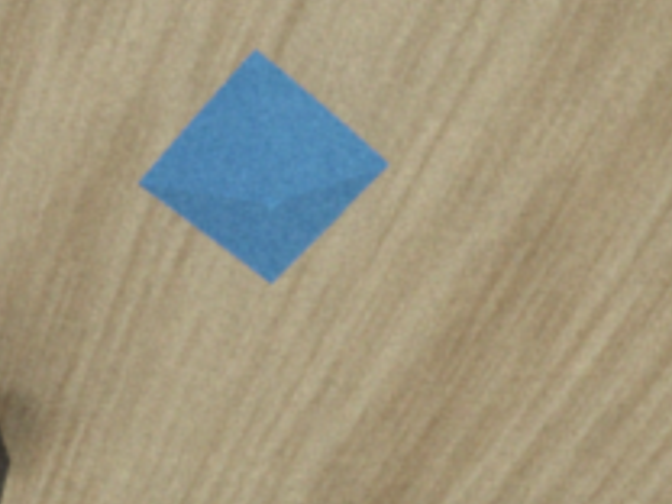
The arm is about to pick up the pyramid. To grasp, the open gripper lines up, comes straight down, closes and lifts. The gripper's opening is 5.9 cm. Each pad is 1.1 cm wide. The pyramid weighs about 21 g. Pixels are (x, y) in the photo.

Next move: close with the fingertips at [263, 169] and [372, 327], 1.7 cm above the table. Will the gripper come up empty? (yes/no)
yes
